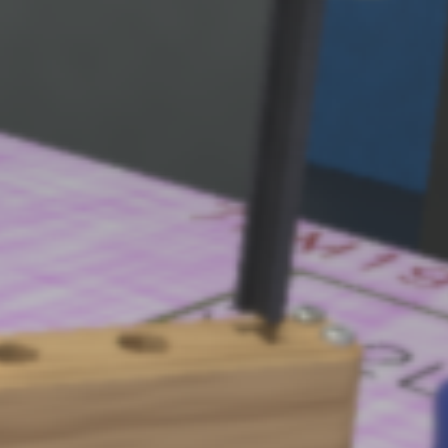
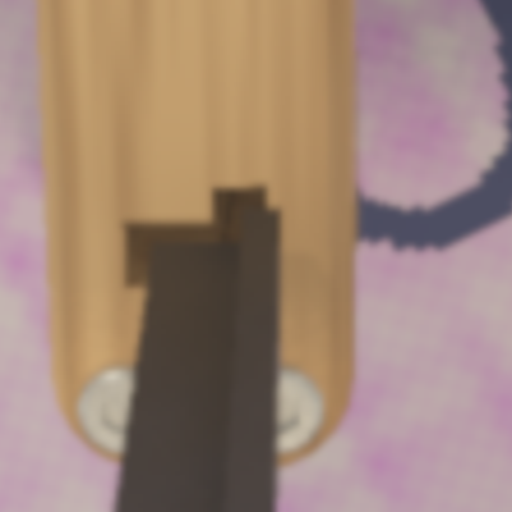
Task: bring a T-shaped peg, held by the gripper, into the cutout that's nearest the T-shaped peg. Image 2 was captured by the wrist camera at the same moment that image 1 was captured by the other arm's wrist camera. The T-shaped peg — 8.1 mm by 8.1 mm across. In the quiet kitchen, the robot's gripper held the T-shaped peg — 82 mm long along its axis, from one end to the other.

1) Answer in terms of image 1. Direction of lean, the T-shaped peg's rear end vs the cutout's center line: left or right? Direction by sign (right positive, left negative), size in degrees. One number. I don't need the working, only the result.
+1
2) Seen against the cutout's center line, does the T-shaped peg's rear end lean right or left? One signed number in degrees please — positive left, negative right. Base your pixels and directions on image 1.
-1
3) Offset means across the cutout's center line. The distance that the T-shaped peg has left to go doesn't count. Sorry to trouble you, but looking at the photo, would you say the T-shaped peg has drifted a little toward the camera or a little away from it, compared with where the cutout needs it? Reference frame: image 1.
away
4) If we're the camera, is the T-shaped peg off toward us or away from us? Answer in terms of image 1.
away from us
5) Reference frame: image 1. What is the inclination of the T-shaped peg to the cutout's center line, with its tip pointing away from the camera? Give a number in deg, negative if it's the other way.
-2
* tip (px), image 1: [264, 317]
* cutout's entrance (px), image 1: [268, 333]
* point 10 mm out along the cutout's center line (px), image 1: [274, 276]
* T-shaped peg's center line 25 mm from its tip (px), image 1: [283, 169]
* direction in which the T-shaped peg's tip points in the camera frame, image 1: [-0.11, 0.97, 0.24]
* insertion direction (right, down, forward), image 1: [-0.09, 0.96, 0.27]
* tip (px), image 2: [217, 265]
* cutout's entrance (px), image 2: [196, 255]
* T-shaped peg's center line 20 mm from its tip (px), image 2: [207, 381]
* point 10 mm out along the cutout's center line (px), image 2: [187, 304]
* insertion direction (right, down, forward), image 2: [0.02, -0.31, 0.95]
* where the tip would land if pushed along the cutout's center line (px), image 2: [219, 253]
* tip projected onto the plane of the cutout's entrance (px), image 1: [263, 330]
